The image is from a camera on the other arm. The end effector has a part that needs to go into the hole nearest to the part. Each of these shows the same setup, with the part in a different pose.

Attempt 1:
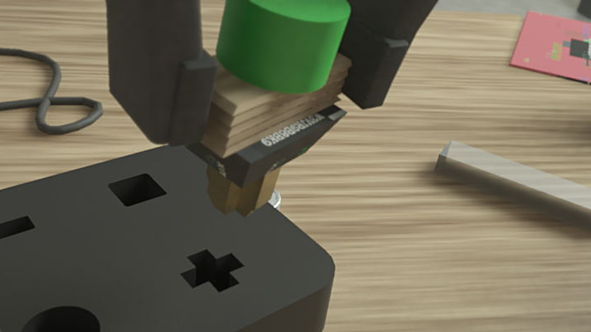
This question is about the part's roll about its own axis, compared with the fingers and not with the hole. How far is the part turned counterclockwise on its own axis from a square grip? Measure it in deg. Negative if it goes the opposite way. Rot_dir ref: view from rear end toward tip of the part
15

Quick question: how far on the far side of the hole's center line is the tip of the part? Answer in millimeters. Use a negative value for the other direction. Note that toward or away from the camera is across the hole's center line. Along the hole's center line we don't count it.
-0.3

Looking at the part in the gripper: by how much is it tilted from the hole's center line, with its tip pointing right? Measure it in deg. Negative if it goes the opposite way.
-9

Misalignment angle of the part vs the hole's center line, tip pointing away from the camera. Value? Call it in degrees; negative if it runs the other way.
5

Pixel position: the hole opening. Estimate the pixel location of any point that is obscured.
[212, 269]

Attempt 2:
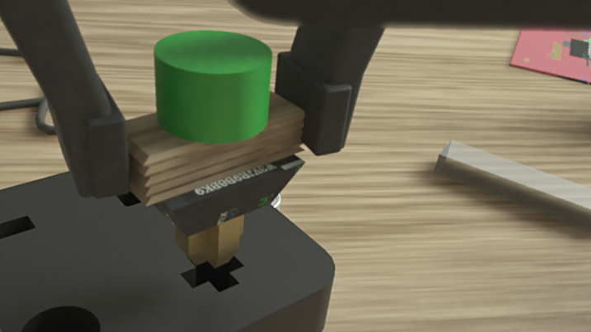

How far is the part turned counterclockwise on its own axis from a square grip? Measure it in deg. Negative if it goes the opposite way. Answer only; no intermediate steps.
12

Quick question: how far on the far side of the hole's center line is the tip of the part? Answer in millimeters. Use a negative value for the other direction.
-4.2

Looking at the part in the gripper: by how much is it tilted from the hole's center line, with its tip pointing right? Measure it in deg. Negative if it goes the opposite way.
0

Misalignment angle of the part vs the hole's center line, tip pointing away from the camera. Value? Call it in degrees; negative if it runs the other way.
0

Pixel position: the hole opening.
[212, 269]

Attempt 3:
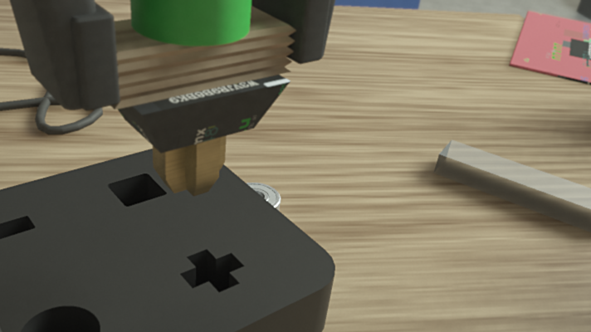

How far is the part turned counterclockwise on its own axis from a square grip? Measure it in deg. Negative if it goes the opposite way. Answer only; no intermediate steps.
0

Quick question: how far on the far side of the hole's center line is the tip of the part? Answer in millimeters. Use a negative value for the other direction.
0.6

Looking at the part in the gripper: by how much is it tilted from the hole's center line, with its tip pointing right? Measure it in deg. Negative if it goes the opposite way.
0

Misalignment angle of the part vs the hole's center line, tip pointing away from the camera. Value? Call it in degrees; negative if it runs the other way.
0

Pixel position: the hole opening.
[212, 269]

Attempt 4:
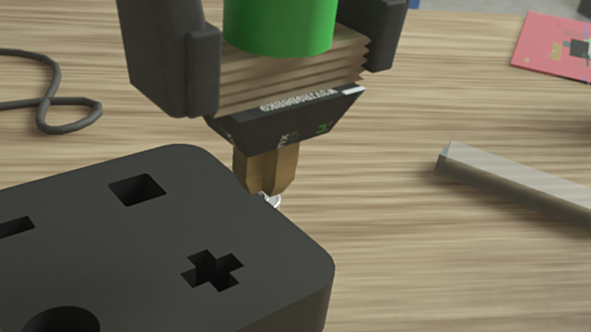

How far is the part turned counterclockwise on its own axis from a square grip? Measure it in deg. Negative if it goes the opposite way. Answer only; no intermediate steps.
0

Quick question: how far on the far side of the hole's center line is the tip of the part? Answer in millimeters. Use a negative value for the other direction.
5.9

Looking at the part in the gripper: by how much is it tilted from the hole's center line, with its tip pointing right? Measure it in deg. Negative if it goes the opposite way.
0

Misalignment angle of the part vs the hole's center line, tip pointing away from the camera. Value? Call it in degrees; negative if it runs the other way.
0

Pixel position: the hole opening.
[212, 269]

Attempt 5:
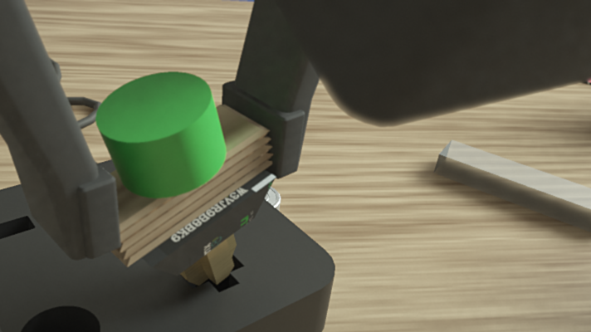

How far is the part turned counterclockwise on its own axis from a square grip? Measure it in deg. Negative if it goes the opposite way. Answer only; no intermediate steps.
0

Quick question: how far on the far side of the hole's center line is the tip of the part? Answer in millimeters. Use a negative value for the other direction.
-1.6

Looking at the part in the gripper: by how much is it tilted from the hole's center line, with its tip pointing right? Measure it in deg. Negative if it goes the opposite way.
13

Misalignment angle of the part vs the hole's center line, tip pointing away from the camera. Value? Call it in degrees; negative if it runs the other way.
9

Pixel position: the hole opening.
[212, 269]

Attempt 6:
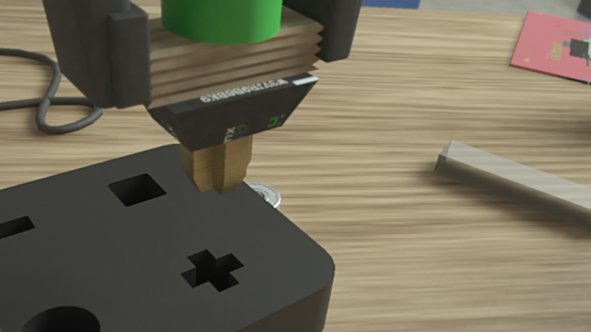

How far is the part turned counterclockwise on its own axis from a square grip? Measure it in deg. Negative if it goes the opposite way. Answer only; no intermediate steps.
0

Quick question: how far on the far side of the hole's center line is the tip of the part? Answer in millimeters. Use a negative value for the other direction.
0.0

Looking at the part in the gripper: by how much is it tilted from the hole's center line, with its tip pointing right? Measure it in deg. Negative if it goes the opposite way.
0

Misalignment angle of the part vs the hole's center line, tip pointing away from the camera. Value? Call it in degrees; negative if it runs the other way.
0

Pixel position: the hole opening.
[212, 269]

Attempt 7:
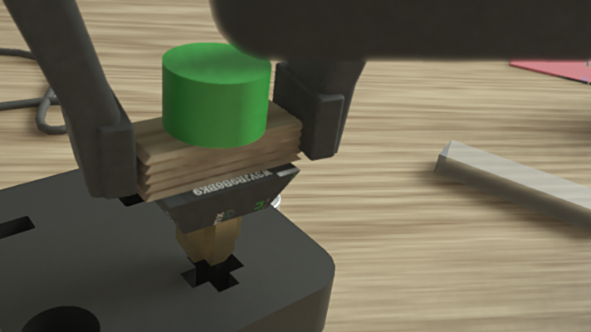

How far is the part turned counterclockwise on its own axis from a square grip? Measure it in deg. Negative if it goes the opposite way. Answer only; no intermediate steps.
9

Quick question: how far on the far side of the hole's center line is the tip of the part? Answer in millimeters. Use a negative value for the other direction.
2.3

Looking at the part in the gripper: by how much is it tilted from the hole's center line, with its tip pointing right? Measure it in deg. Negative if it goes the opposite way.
-1

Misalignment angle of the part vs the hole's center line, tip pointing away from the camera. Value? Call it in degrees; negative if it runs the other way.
-1

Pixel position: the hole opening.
[212, 269]

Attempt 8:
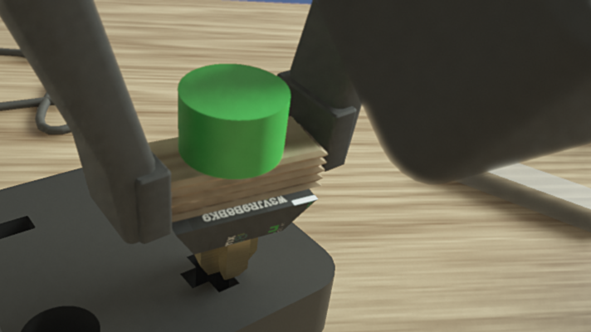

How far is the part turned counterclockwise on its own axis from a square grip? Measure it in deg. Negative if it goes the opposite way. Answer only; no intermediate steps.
-10

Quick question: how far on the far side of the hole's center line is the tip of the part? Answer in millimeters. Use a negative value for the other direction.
1.1

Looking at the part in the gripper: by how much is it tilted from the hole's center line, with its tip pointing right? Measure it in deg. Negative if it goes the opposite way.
0

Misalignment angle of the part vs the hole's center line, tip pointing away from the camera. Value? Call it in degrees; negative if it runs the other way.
5

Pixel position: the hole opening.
[212, 269]
